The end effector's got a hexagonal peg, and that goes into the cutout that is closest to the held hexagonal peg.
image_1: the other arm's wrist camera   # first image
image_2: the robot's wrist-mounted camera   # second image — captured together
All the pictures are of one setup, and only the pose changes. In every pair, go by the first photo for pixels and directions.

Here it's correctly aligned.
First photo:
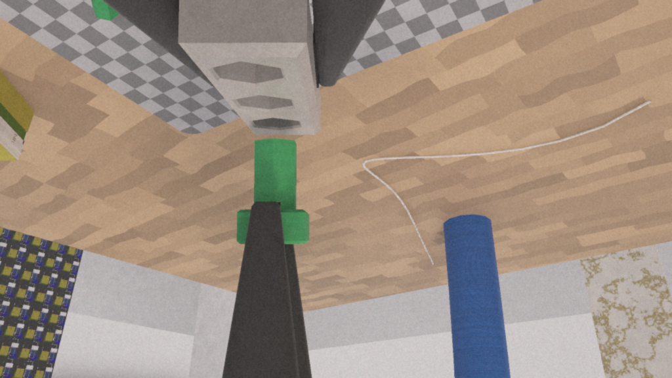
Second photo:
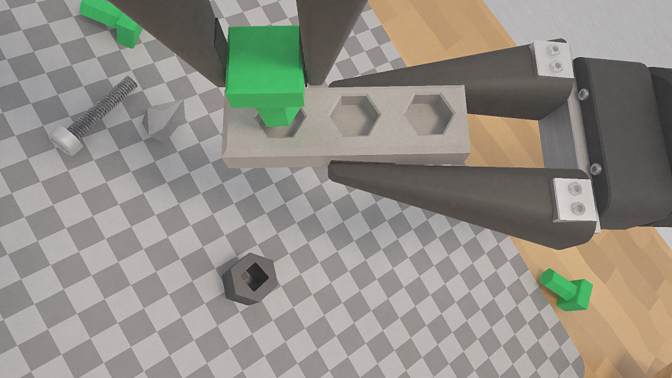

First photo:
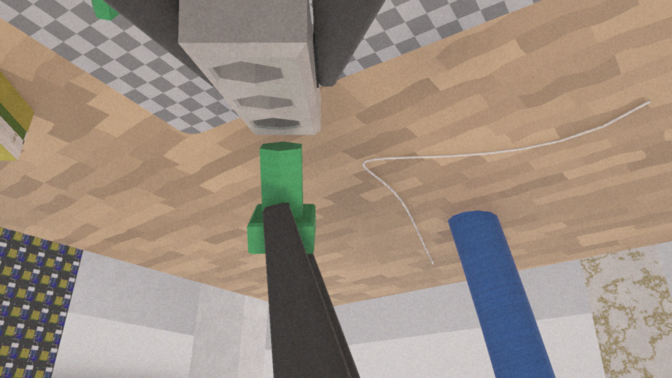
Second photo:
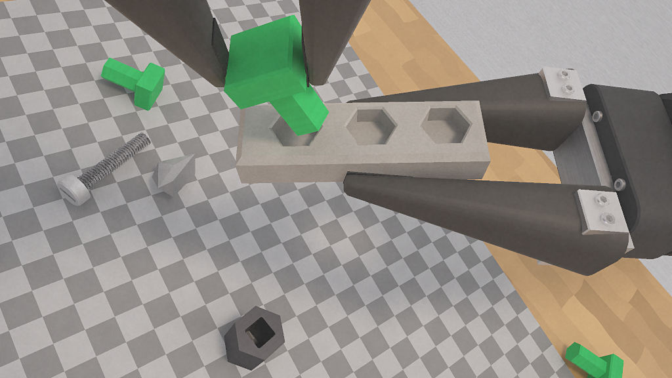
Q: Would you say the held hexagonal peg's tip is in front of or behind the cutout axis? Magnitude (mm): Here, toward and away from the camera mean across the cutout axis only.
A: In front, 5.6 mm
